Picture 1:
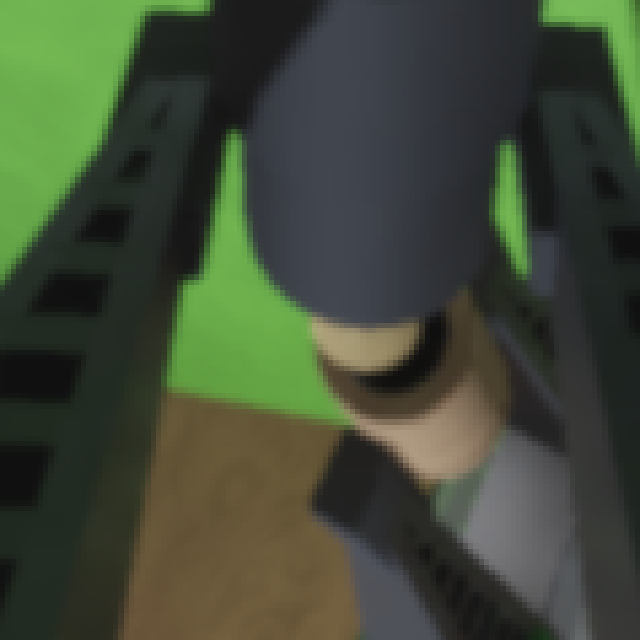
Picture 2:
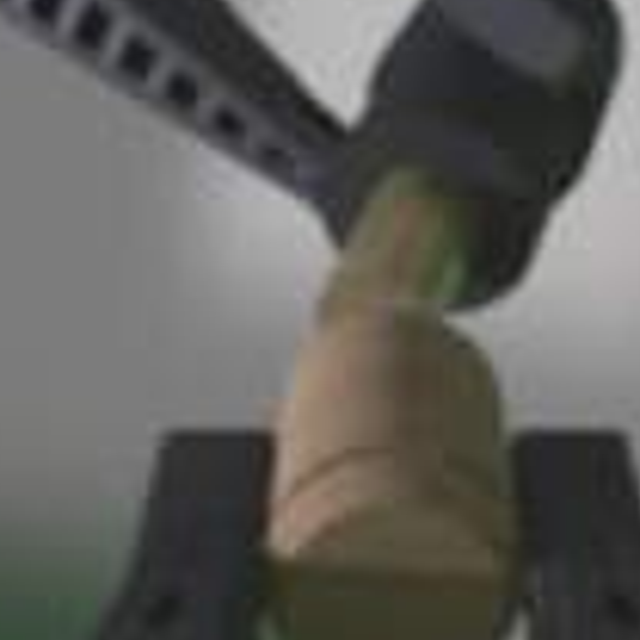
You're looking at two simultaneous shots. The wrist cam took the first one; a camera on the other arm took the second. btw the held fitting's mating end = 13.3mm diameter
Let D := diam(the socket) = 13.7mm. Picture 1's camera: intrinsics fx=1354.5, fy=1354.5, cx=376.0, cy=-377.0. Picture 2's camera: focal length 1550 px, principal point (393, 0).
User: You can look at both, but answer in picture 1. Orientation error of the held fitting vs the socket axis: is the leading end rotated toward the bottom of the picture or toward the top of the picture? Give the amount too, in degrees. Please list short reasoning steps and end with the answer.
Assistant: Leading end at (365, 315)
50 mm back along its center line: (374, 42)
If it were straight, that would be at (243, 141)
The difference has a component of 97.6 px toward the top of the picture
At about 10.02 px/mm, that's 97.6 / 10.02 = 9.7 mm
Its rear end leans asin(9.7 / 50) = 11° that way, so its leading end points toward the bottom of the picture
=> 11° down
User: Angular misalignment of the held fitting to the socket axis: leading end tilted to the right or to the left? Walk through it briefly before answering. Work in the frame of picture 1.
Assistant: Leading end at (365, 315)
50 mm back along its center line: (374, 42)
If it were straight, that would be at (243, 141)
The difference has a component of 121.4 px to the right
At about 10.18 px/mm, that's 121.4 / 10.18 = 11.9 mm
Its rear end leans asin(11.9 / 50) = 14° that way, so its leading end points to the left
=> Left
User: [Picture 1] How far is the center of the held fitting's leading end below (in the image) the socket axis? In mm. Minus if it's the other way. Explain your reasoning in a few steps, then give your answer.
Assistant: Leading end at (365, 315), socket at (393, 331)
Gap along the axis ≈ 15.1 mm
Pushed straight in, it lands at (392, 354)
Its miss has a component of 22.6 px toward the bottom of the picture
Scale that way ≈ 8.53 px/mm
Offset = 22.6 / 8.53 = 2.6 mm
=> 2.6
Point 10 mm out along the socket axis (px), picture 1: (376, 305)
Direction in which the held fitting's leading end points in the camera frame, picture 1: [-0.02, 0.82, 0.57]
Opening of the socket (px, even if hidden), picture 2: (393, 407)
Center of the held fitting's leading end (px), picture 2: (371, 323)
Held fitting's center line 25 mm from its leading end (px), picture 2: (432, 207)
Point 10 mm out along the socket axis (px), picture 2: (393, 356)
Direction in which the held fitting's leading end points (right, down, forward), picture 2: [-0.28, 0.38, -0.88]
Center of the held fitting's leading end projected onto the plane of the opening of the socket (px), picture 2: (369, 397)
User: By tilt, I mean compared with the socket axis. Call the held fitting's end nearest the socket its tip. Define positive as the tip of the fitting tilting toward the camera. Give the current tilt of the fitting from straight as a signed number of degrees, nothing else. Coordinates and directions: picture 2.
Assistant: -7
